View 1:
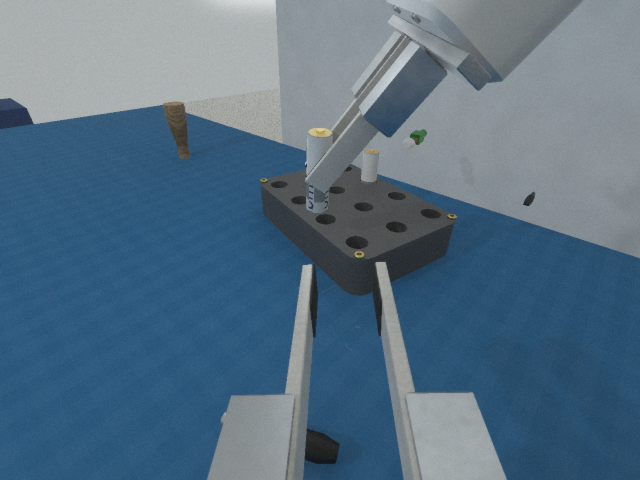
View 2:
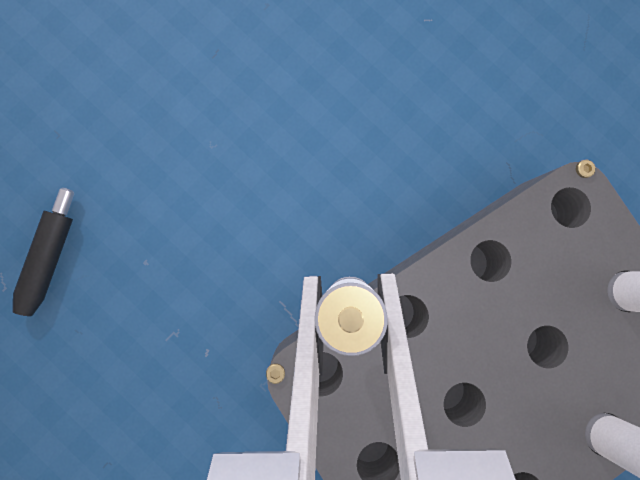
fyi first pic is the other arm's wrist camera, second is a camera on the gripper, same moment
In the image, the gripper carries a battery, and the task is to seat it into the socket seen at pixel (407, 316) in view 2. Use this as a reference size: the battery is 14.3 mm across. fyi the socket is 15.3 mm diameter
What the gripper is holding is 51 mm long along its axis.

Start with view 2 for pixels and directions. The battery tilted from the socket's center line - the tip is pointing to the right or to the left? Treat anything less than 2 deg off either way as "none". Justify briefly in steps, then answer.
Tip at (350, 300)
50 mm back along its center line: (350, 319)
If it were straight, that would be at (378, 312)
The difference has a component of 27.7 px to the left
At about 5.1 px/mm, that's 27.7 / 5.1 = 5.4 mm
Its back end leans asin(5.4 / 50) = 6° that way, so its tip points to the right
Answer: Right

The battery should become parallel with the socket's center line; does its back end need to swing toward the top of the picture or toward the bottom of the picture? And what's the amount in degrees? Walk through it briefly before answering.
Tip at (350, 300)
50 mm back along its center line: (350, 319)
If it were straight, that would be at (378, 312)
The difference has a component of 6.7 px toward the bottom of the picture
At about 5.18 px/mm, that's 6.7 / 5.18 = 1.3 mm
Its back end leans asin(1.3 / 50) = 1° that way, so its tip points toward the top of the picture
Answer: 1 deg up

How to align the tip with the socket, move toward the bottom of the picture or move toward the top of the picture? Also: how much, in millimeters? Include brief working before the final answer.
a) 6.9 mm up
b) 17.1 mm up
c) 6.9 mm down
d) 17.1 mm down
Tip at (350, 300), socket at (407, 316)
Gap along the axis ≈ 22.2 mm
Pushed straight in, it lands at (343, 297)
Its miss has a component of 19.6 px toward the top of the picture
Scale that way ≈ 2.83 px/mm
Offset = 19.6 / 2.83 = 6.9 mm
Answer: c
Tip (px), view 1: (317, 207)
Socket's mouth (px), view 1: (325, 219)
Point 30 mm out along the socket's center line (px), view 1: (326, 181)
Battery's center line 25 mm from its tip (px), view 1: (318, 172)
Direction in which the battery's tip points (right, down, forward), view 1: [-0.05, 0.77, 0.63]
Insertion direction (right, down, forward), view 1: [-0.02, 0.84, 0.55]
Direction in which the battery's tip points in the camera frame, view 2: [0.06, 0.06, 1.00]
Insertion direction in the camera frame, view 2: [-0.05, 0.08, 1.00]
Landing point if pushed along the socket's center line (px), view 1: (316, 236)

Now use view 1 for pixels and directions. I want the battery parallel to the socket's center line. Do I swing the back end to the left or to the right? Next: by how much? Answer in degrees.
2 deg left
